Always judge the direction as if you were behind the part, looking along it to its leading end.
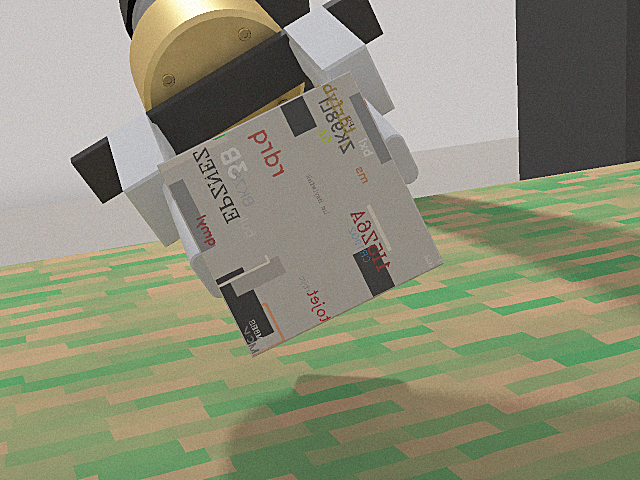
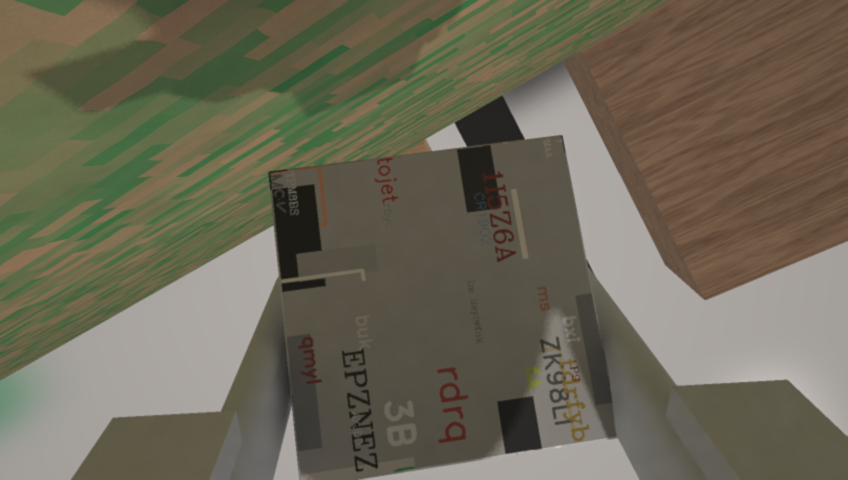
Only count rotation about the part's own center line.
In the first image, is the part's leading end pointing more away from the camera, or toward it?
toward
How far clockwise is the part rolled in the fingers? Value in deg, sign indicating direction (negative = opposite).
-5.1
